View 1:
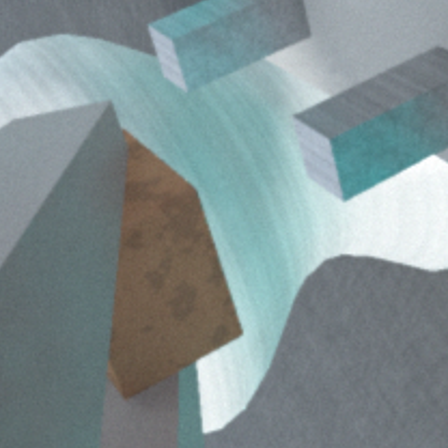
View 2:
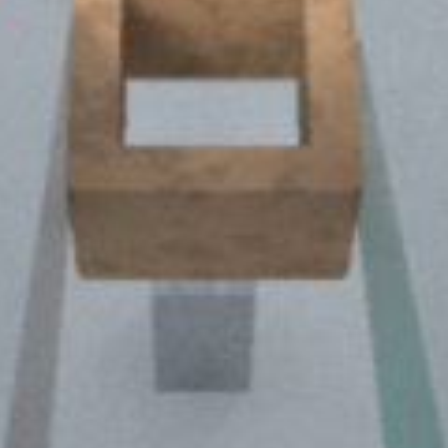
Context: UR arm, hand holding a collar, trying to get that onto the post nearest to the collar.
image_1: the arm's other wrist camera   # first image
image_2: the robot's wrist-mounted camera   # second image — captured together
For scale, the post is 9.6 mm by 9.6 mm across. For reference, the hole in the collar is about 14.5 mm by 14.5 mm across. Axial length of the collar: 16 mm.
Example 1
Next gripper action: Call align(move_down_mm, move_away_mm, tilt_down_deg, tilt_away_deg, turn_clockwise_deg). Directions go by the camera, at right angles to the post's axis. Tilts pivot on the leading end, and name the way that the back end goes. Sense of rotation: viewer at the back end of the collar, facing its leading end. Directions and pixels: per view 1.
align(-0.3, 1.7, 0, 0, 0)
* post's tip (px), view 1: x=317, y=159
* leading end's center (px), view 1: x=183, y=229
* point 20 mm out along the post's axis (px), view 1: x=184, y=226
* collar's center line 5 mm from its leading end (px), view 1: x=147, y=247
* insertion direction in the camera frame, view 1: [0.83, -0.45, 0.33]
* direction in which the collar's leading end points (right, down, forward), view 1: [0.83, -0.45, 0.33]
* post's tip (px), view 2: x=203, y=245
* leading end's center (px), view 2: x=212, y=157
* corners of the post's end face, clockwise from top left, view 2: x=152, y=198, x=254, y=198, x=256, y=294, x=151, y=294
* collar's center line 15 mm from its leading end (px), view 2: x=213, y=67
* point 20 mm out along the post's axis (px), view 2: x=204, y=144
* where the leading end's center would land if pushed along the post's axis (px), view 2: x=210, y=262
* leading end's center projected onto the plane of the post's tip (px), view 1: x=323, y=159
